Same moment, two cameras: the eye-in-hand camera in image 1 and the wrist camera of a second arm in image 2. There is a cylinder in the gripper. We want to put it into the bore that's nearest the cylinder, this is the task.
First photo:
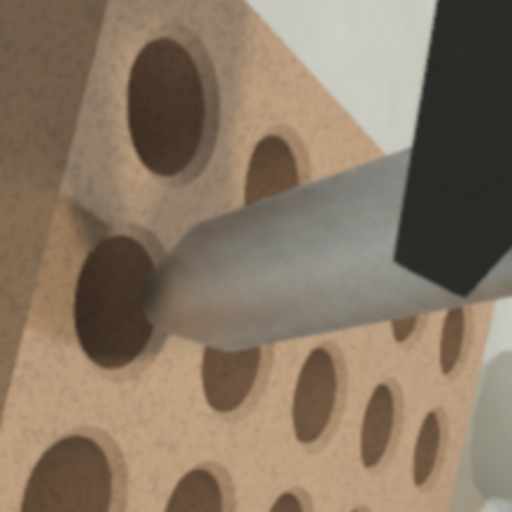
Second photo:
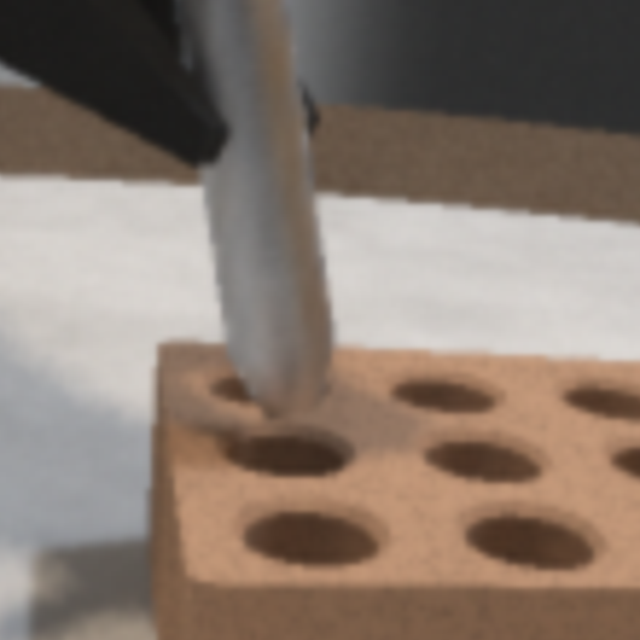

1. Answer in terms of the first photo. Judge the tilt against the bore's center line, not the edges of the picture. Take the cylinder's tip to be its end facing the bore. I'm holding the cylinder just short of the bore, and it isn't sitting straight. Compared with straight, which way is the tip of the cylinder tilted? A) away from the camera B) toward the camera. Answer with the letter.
A
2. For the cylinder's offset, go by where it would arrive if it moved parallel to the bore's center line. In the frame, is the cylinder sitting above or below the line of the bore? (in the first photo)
Above
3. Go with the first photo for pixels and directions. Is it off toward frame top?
Yes
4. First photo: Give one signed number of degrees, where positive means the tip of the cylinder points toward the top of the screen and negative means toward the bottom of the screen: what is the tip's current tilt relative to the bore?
-15
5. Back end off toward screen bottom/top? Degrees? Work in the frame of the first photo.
Toward screen top, 15°
